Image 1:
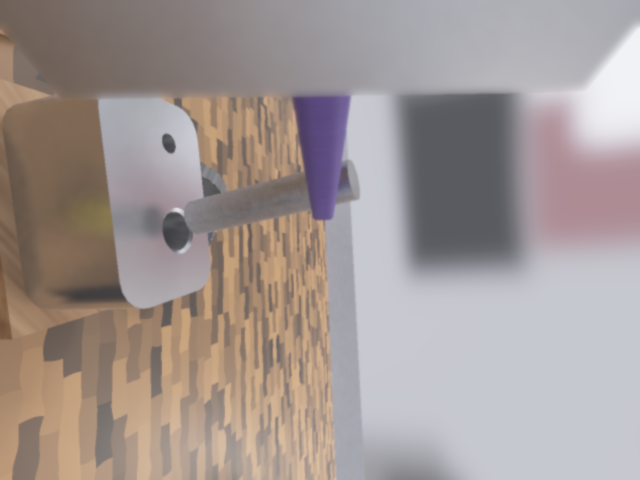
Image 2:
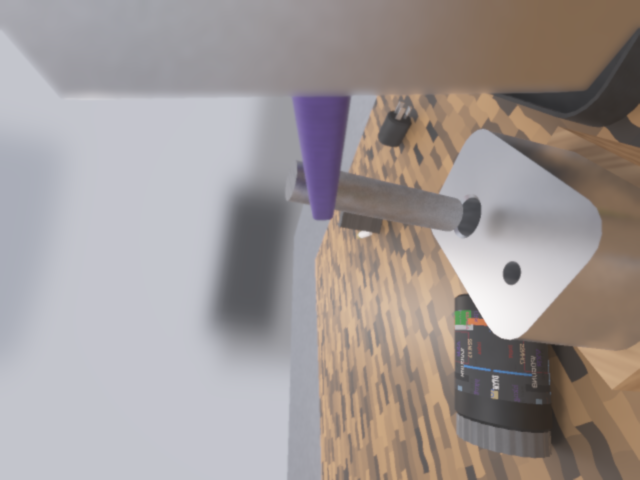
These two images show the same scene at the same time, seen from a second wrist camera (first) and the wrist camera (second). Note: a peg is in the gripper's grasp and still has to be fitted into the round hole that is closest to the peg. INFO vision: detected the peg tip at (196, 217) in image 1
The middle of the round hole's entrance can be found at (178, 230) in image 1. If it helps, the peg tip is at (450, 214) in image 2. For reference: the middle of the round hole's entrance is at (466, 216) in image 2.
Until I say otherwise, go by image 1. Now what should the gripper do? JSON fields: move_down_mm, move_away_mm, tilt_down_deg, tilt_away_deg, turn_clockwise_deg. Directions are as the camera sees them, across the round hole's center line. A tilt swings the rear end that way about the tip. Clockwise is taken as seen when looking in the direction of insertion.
{"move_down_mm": 4.9, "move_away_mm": 1.5, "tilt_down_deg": 6, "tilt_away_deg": 4, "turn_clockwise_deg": 0}

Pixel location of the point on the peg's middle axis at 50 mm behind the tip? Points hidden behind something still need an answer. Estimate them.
(302, 192)

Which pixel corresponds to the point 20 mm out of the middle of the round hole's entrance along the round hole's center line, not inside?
(218, 227)

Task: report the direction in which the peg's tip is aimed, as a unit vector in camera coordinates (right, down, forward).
[-0.92, 0.17, 0.35]

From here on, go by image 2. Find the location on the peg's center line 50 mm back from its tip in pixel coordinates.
(343, 191)

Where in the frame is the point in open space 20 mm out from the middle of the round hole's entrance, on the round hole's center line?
(425, 208)

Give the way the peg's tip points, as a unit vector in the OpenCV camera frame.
[0.93, 0.15, 0.33]

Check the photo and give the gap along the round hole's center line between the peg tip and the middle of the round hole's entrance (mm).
10.9 mm

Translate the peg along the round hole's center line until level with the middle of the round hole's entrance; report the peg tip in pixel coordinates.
(472, 218)

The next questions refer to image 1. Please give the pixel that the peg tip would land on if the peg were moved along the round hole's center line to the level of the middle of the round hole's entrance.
(174, 219)
